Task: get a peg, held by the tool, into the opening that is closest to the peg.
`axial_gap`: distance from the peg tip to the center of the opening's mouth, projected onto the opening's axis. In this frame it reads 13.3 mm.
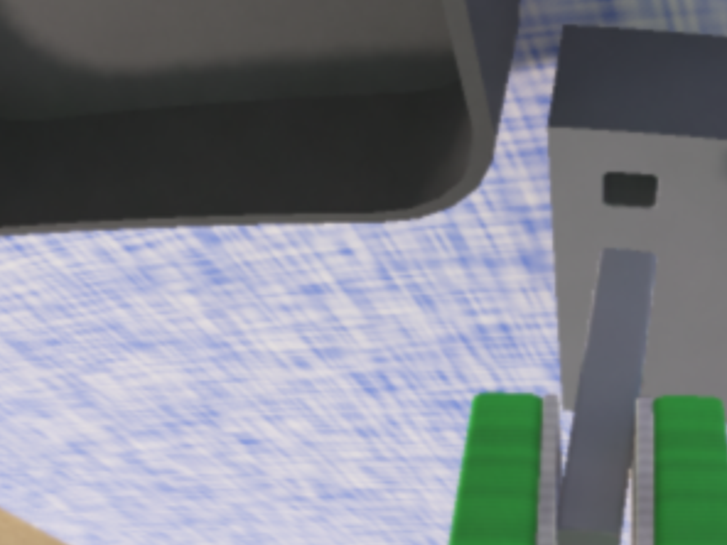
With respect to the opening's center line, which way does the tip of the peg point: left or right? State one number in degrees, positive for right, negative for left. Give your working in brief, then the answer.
Tip at (627, 266)
30 mm back along its center line: (598, 469)
If it were straight, that would be at (610, 480)
The difference has a component of 12.8 px left
At about 8.67 px/mm, that's 12.8 / 8.67 = 1.5 mm
Its tail end leans asin(1.5 / 30) = 3° that way, so its tip points right
Final answer: +3

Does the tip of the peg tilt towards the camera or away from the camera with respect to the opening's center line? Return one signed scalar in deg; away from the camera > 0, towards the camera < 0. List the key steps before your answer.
If it were straight, the peg would be seen about 56° from end-on
It's seen about 51° from end-on
Its tail end leans 56 - 51 = 5° towards the camera, so its tip points away from the camera
Final answer: +5

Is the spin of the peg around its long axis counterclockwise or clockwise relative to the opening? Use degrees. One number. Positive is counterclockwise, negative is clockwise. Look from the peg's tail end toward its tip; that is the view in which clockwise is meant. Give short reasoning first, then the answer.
Across its tip, its midline runs from (600, 262) to (655, 269)
Matched to the opening, that would run from (600, 262) to (655, 269)
So it's rolled about 0°
Final answer: 0

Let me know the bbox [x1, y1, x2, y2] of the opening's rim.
[603, 172, 659, 209]

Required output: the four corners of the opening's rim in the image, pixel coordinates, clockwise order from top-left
(603, 172), (659, 176), (656, 209), (603, 205)

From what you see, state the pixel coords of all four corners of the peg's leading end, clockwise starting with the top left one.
(600, 245), (657, 251), (654, 286), (599, 280)

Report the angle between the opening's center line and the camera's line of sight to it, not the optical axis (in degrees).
52

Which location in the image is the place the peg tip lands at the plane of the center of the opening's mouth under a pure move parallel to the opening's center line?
(634, 186)
